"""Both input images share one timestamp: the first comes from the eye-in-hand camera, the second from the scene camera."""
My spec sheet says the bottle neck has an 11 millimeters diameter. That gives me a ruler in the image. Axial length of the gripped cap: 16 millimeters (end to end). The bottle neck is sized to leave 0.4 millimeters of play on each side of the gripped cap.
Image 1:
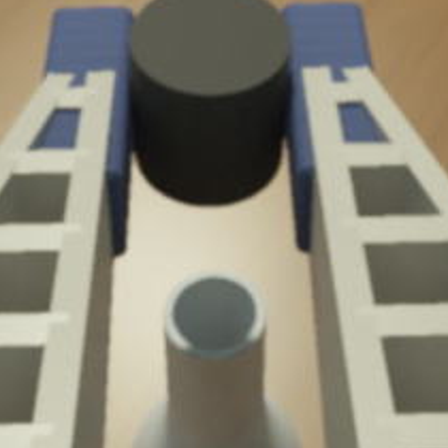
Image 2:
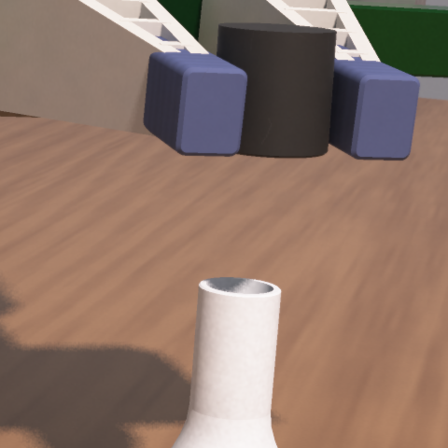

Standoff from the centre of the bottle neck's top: 19.2 mm
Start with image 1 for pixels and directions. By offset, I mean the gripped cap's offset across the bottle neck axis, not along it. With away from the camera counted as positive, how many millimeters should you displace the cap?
-5.4 mm
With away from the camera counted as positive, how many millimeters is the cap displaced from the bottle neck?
5.4 mm
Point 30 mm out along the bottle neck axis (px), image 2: x=258, y=60
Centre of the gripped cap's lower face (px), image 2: x=269, y=149
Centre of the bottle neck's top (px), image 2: x=240, y=286
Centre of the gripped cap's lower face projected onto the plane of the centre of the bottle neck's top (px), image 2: x=256, y=295
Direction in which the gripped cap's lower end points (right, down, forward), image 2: [-0.05, 0.98, 0.20]
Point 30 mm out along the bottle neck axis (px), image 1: x=211, y=115
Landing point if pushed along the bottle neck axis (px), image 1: x=211, y=269
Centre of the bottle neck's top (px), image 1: x=214, y=312
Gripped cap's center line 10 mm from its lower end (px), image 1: x=209, y=79
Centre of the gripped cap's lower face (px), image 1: x=209, y=150
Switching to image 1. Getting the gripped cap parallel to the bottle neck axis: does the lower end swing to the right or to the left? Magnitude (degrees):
1.1° right
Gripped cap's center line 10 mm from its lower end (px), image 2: x=274, y=71
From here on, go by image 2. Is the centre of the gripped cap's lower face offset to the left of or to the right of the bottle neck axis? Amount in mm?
2.3 mm right
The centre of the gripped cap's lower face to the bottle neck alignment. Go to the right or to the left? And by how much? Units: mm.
2.3 mm left
